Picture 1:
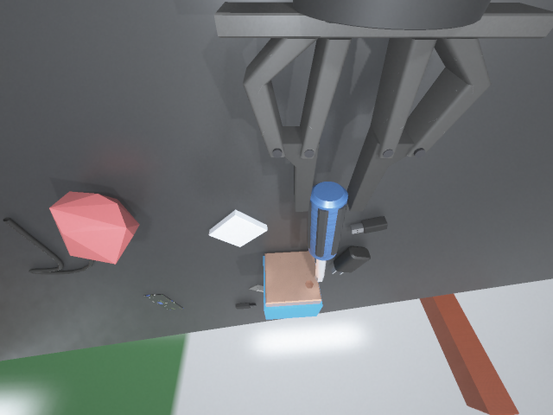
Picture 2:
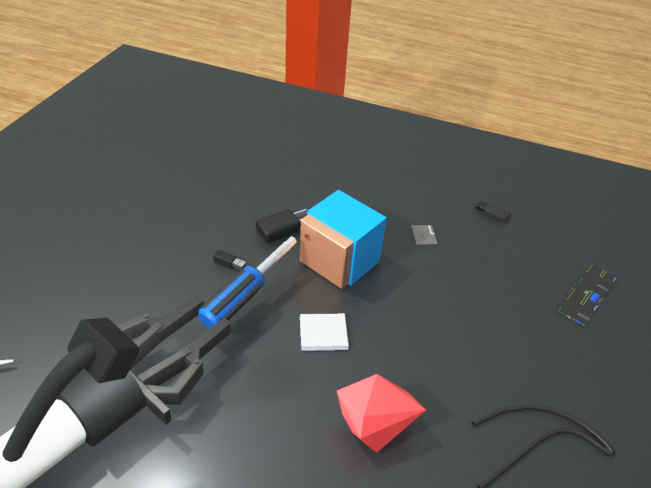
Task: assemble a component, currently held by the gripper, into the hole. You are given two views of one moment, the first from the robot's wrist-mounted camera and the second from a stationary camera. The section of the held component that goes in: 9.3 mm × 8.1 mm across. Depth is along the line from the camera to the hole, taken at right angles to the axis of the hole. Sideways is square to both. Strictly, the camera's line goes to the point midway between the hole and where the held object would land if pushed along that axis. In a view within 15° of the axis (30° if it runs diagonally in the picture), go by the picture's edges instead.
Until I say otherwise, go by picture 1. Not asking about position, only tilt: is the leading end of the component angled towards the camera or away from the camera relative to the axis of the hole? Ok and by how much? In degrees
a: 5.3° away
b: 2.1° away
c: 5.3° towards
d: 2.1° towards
d
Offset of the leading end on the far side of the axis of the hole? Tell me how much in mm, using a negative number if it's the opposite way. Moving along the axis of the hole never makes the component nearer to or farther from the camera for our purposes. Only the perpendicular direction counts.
+6
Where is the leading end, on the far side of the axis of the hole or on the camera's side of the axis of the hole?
far side
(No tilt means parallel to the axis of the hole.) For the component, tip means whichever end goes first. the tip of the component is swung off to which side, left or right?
right
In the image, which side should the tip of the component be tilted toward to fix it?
Left
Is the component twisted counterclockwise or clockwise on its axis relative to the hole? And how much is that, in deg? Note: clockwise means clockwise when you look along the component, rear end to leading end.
Unclear from this view: somewhere between 20.0° clockwise and 9.0° counterclockwise. I'd look again from closer, or from another side.
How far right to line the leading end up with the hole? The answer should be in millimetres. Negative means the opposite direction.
-8
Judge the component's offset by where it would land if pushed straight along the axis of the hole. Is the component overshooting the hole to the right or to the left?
right
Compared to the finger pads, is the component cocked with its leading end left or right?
right
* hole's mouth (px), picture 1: [309, 284]
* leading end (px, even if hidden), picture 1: [319, 278]
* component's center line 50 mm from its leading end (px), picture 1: [321, 254]
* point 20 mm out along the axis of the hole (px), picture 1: [311, 277]
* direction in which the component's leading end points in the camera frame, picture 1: [0.08, 0.68, 0.73]
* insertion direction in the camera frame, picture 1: [0.00, 0.63, 0.78]
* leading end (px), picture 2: [293, 239]
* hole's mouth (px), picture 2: [307, 237]
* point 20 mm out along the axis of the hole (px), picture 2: [294, 247]
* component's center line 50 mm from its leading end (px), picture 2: [261, 269]
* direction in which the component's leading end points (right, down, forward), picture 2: [0.59, -0.59, 0.55]
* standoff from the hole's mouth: 10 mm
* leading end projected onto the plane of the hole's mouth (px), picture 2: [300, 234]
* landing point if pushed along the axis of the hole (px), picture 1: [317, 281]
